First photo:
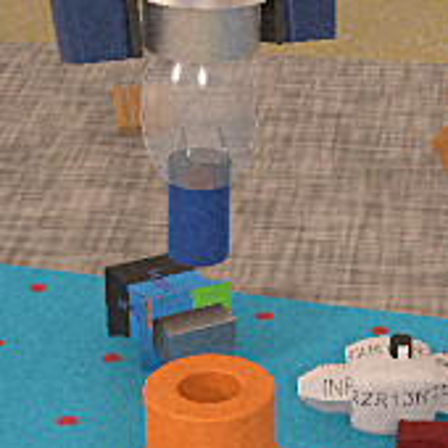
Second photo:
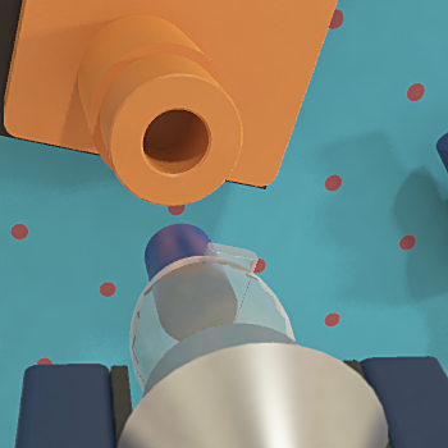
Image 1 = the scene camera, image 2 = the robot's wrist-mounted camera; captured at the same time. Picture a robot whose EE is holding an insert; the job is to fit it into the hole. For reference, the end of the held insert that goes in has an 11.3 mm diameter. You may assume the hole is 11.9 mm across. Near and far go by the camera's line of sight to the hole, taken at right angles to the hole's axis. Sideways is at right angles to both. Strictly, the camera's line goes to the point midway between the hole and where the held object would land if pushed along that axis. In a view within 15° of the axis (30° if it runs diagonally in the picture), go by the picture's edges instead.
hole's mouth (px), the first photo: [209, 385]
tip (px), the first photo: [198, 254]
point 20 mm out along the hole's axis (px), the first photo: [207, 290]
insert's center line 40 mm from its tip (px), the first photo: [200, 52]
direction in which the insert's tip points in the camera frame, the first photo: [-0.09, 0.88, 0.47]
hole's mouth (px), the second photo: [176, 142]
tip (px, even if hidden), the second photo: [178, 254]
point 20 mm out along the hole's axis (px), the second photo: [198, 180]
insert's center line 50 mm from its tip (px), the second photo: [244, 441]
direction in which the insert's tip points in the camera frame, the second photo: [-0.05, -0.46, 0.89]
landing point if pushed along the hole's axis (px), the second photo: [158, 206]
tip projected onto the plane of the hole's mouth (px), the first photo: [201, 353]
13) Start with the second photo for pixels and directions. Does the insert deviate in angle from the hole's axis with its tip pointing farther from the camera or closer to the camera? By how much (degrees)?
farther, 1°
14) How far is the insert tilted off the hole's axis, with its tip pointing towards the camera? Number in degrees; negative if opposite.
-1
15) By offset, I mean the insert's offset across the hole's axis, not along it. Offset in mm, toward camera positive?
-9 mm
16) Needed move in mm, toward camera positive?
9 mm
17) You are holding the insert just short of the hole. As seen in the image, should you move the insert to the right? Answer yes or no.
Yes
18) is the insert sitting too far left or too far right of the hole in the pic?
too far left
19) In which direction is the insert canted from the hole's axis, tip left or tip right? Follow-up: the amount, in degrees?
right, 1°
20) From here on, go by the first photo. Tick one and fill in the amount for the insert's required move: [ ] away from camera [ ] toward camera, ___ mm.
Toward camera, 12 mm
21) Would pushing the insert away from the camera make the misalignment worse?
Yes
